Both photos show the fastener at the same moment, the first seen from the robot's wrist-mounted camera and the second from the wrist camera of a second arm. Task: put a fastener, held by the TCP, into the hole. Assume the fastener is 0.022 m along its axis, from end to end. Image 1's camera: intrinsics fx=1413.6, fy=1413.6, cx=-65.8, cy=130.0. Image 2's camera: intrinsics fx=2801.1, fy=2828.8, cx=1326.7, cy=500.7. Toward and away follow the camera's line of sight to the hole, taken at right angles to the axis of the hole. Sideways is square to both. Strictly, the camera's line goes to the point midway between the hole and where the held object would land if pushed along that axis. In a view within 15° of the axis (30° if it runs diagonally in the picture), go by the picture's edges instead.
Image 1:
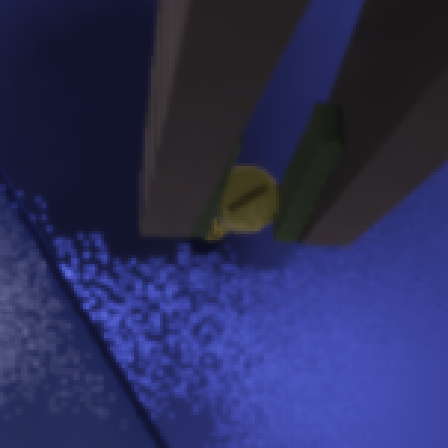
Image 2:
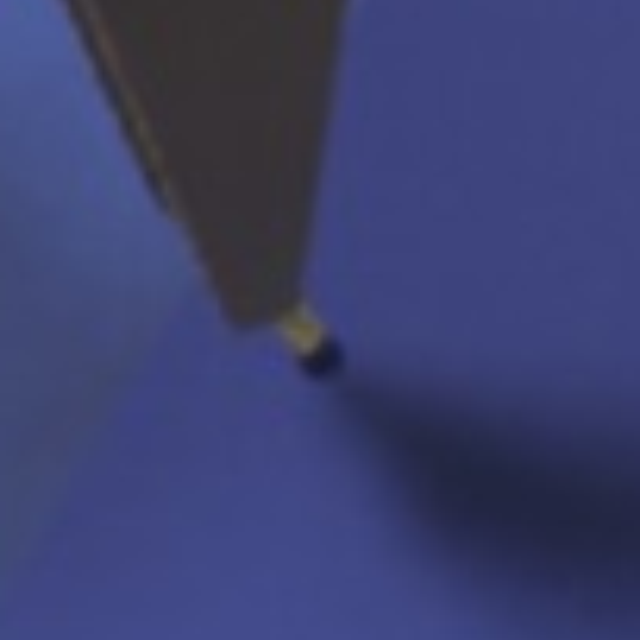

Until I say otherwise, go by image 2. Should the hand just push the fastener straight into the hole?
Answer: Yes. It's lined up and straight, so push it straight in.
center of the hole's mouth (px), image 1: x=204, y=233
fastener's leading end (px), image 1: x=210, y=226
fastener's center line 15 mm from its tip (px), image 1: x=234, y=208
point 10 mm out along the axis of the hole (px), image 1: x=218, y=222
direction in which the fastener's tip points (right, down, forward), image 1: [0.04, 0.18, 0.98]
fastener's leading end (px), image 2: x=306, y=336
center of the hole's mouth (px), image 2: x=320, y=357
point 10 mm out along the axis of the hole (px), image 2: x=282, y=309
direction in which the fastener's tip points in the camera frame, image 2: [0.00, 0.37, 0.93]
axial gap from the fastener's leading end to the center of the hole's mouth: 4.3 mm
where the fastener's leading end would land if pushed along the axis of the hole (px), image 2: x=322, y=356
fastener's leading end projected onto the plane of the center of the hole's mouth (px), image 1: x=204, y=231
